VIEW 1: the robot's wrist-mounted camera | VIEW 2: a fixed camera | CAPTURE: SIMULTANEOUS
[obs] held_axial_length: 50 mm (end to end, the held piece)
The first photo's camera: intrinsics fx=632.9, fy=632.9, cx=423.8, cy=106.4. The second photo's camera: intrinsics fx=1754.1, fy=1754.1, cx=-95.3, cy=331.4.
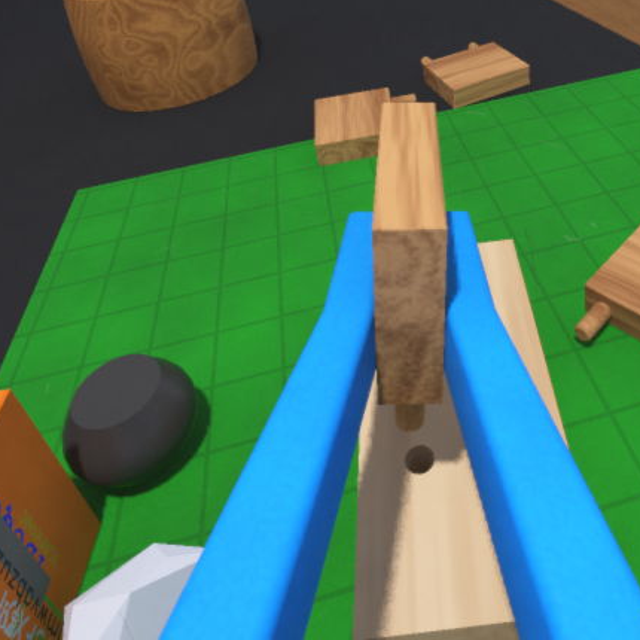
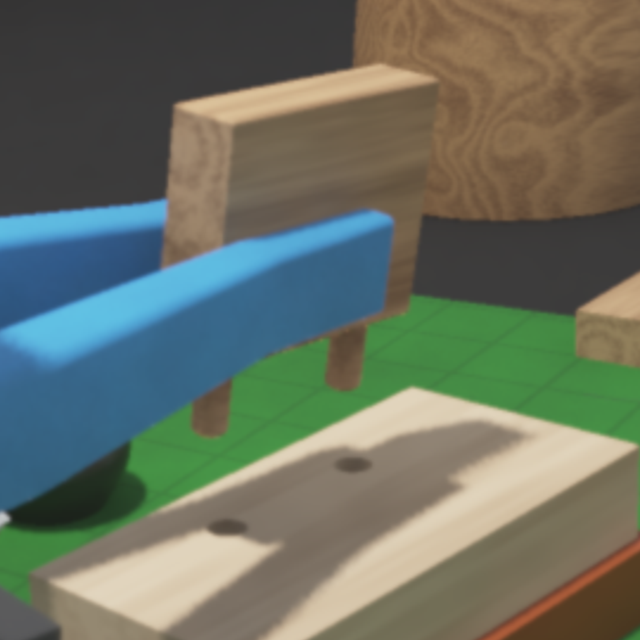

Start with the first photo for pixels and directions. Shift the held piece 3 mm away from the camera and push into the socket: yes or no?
No. Tilt the held piece's back end 8° left and 3° towards the camera, pivoting on its lower end. Then make that move, and guide it straight in.
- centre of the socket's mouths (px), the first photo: [416, 395]
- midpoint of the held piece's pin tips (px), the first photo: [409, 359]
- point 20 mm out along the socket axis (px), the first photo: [405, 335]
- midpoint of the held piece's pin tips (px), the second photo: [277, 407]
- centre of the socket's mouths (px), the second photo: [291, 495]
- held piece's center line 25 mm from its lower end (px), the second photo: [293, 256]
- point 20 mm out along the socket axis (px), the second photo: [286, 378]
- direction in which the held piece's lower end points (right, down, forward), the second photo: [-0.02, 0.93, 0.38]
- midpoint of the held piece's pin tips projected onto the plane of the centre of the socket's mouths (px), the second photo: [281, 502]
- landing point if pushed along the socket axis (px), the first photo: [418, 406]
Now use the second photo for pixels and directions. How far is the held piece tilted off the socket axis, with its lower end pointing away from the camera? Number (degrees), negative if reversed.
2
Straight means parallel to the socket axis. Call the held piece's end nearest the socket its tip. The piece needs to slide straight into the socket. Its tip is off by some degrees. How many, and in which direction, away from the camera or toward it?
2 degrees, away from the camera.
